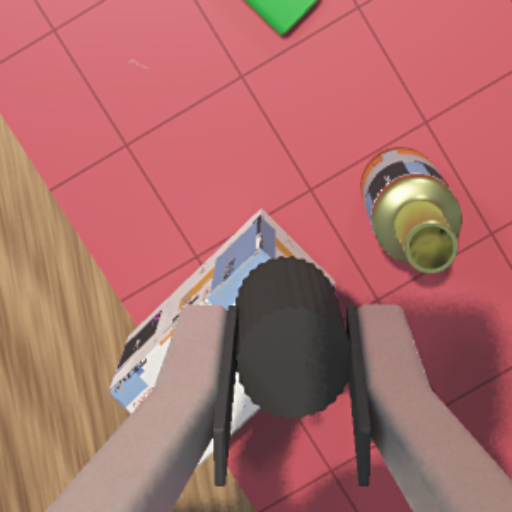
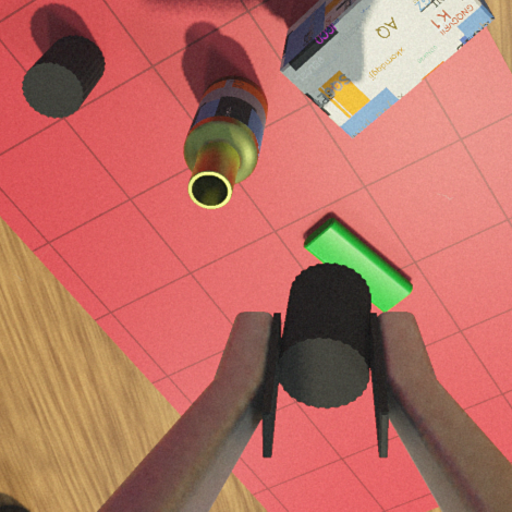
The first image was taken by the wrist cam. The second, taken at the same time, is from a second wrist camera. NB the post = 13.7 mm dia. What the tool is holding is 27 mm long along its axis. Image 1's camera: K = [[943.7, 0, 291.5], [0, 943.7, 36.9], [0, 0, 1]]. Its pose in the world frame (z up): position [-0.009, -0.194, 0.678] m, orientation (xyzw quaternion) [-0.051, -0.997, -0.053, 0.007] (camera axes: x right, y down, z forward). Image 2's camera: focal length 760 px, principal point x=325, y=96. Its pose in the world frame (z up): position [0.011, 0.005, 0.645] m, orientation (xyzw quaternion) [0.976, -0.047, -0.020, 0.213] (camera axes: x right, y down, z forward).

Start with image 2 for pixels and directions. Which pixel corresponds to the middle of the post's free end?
x=209, y=190
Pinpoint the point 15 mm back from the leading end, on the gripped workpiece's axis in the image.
x=326, y=337
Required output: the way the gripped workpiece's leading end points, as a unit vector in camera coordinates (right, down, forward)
[0.07, -0.41, 0.91]
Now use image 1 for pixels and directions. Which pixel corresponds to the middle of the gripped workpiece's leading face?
x=285, y=304
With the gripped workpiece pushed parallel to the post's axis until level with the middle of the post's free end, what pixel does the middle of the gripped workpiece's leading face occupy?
x=283, y=236
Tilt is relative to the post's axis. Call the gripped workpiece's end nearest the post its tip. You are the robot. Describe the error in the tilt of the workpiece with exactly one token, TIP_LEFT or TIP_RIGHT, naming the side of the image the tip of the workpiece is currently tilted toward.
TIP_LEFT
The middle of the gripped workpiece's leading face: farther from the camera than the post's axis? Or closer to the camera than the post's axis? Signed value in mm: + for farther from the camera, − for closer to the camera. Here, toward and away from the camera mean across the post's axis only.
-13
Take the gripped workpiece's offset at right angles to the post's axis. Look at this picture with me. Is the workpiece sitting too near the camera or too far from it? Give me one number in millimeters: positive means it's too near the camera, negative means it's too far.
+13 mm
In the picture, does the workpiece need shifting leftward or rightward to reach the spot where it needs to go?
It needs shifting rightward.
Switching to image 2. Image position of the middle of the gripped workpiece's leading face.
x=330, y=295
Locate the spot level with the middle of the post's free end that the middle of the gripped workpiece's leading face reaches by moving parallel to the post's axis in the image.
x=332, y=200
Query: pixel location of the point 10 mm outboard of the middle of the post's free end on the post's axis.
x=204, y=208
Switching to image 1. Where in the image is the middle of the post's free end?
x=431, y=247
